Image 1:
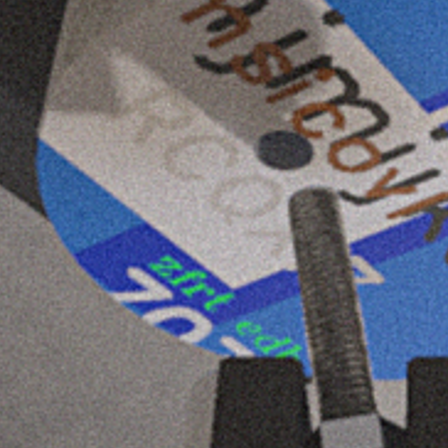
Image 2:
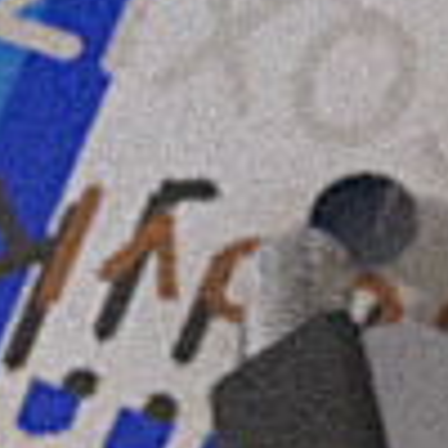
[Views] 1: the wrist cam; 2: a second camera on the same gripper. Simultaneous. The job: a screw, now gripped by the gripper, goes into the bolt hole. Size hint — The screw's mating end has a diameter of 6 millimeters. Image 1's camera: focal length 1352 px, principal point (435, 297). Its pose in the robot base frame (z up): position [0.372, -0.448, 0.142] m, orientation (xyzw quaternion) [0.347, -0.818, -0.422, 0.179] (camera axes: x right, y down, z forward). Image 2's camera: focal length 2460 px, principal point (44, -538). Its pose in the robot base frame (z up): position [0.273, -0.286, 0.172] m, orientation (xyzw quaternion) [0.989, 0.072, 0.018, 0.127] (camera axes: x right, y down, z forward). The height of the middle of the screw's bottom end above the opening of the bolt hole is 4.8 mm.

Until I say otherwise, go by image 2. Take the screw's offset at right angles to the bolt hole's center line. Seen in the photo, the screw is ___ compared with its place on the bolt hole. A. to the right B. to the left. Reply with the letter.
B
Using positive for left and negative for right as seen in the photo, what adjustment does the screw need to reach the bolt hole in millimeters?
-4.0 mm
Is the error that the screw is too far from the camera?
No
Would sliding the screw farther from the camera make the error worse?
No
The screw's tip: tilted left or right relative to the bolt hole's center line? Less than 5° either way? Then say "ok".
right
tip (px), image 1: (313, 201)
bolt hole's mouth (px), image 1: (284, 151)
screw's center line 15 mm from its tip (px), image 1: (333, 320)
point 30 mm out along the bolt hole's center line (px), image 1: (263, 390)
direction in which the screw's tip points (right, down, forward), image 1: [-0.18, -0.84, 0.51]
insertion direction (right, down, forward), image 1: [0.00, -0.82, 0.58]
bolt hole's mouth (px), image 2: (363, 221)
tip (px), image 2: (302, 269)
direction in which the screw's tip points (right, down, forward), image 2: [0.17, -0.30, 0.94]
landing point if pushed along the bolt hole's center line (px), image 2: (292, 221)
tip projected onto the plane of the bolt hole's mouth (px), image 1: (316, 166)
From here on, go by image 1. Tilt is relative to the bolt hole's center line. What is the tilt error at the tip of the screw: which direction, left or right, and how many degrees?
Left, 11°
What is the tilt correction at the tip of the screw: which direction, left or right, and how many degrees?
Right, 11°
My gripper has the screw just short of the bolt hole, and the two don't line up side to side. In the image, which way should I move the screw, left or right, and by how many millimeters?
Left, 3.6 mm
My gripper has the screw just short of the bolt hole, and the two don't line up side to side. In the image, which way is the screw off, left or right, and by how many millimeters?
Right, 3.6 mm
